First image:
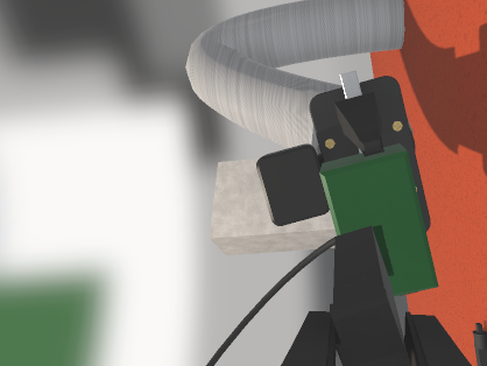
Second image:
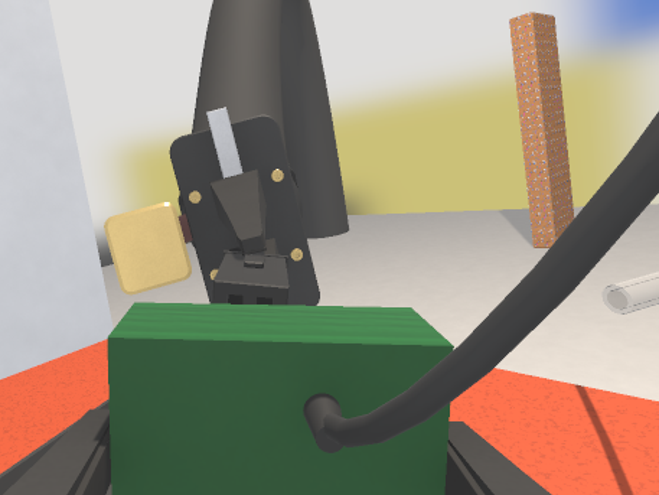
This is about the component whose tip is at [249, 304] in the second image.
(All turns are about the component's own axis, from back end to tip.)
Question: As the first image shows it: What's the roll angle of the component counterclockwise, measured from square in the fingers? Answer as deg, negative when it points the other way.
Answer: +18
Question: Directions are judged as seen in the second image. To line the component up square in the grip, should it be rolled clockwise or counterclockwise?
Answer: Counterclockwise
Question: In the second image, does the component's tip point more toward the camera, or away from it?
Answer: Toward
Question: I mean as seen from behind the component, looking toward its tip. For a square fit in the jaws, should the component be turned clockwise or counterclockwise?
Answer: Clockwise
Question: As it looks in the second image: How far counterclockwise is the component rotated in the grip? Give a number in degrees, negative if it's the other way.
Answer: -18
